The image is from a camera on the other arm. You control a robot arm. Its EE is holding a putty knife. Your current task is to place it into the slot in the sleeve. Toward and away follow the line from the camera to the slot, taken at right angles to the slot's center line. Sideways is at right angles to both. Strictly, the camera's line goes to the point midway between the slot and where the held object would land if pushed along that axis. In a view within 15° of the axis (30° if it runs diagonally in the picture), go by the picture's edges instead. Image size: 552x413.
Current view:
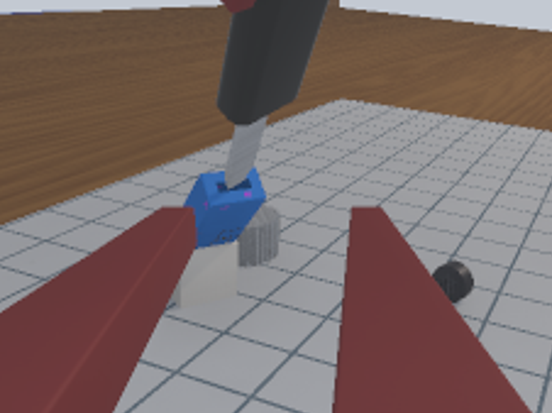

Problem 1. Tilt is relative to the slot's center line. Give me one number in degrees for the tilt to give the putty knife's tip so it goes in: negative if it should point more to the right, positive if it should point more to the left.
+9°

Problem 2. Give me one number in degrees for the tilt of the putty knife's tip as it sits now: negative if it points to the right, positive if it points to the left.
-9°

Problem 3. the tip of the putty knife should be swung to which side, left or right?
left

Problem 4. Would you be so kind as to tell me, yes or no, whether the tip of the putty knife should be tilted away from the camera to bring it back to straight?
No

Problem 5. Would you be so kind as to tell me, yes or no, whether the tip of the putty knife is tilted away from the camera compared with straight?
Yes

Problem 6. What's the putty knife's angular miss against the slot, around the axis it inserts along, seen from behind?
21 degrees counterclockwise

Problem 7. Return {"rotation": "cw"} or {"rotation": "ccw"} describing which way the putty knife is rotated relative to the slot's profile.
{"rotation": "ccw"}
